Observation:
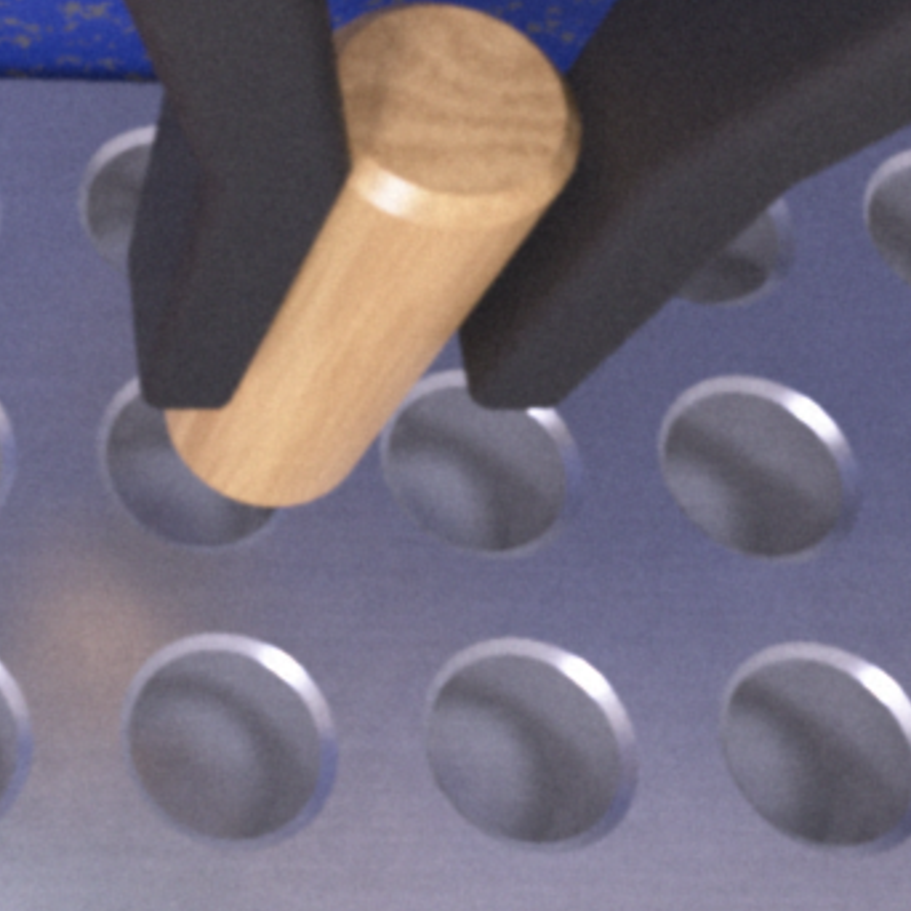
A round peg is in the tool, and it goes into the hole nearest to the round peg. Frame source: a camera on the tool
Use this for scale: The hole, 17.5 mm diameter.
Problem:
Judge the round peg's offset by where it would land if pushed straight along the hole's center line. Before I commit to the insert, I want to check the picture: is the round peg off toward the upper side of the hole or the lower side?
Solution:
It's off toward the lower side in the picture.
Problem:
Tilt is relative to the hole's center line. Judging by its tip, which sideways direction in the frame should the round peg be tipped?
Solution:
Left
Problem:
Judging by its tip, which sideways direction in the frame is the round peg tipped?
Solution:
Right
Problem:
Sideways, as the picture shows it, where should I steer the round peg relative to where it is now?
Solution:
Further left
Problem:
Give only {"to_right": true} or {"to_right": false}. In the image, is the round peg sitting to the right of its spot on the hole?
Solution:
{"to_right": true}
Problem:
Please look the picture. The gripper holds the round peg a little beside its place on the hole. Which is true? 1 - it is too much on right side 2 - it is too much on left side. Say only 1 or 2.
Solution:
1
